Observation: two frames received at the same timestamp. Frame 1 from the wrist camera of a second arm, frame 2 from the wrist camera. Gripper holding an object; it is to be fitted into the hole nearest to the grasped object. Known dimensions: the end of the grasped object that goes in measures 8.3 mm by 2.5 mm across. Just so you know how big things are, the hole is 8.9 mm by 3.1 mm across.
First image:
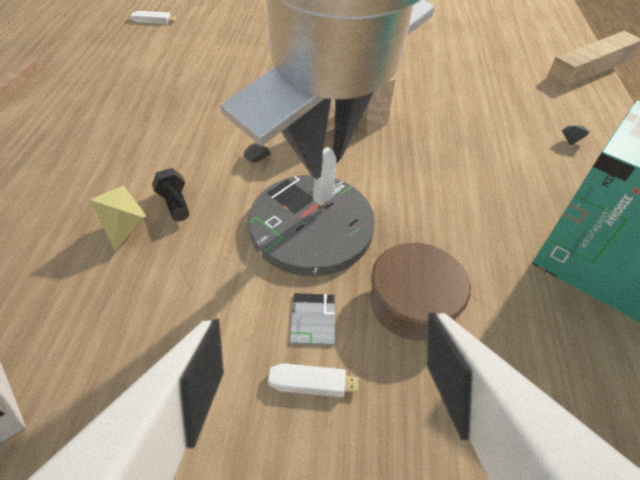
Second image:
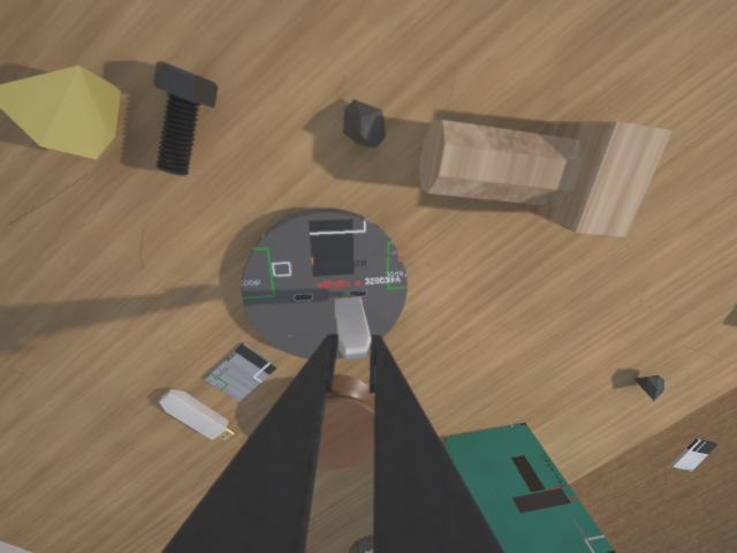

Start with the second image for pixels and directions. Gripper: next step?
Shift the object 5.8 mm to the right and 1.2 mm away from the viewer. Then slide it straight in.
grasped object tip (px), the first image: (323, 206)
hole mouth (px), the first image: (329, 205)
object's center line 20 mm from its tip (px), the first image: (324, 184)
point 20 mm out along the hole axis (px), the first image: (330, 183)
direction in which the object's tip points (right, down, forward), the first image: [-0.03, 0.64, 0.77]
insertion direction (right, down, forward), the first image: [-0.03, 0.64, 0.77]
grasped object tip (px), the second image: (346, 297)
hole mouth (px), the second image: (357, 293)
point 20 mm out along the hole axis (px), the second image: (362, 313)
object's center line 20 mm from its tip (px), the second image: (350, 318)
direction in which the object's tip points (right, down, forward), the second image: [-0.14, -0.41, 0.90]
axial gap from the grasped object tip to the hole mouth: 3.5 mm
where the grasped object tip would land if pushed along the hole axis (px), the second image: (346, 293)
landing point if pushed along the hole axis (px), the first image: (322, 210)
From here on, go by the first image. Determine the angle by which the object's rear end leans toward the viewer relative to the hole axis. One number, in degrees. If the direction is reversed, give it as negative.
0
